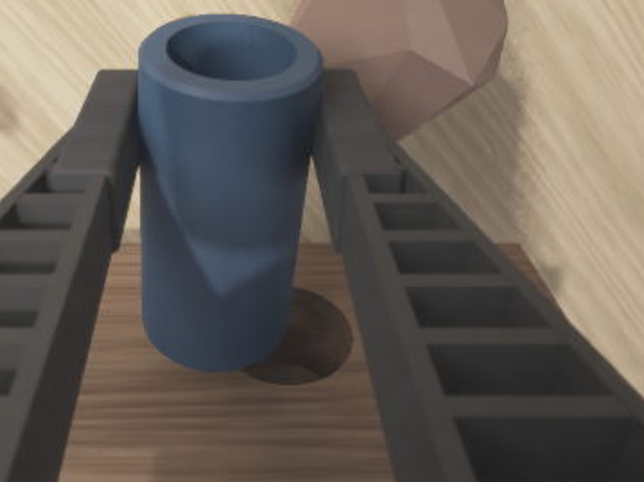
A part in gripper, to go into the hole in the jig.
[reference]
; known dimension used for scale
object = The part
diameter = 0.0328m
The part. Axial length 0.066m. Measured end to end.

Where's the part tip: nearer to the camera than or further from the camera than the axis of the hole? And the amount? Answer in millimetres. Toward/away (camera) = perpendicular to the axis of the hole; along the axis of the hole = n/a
8 mm nearer
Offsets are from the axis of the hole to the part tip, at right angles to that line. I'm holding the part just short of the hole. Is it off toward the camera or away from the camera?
It's off toward the camera.
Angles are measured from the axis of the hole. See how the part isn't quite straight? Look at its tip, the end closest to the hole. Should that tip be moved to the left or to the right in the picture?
Right
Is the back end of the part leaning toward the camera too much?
Yes
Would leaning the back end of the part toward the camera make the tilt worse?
Yes
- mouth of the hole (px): (284, 331)
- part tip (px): (214, 310)
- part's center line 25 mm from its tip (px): (220, 224)
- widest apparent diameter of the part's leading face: 146 px
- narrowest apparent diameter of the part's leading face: 114 px
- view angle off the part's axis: 42°
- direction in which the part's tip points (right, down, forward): [-0.05, 0.86, 0.50]
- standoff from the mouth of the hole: 13 mm
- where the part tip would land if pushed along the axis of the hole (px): (215, 355)
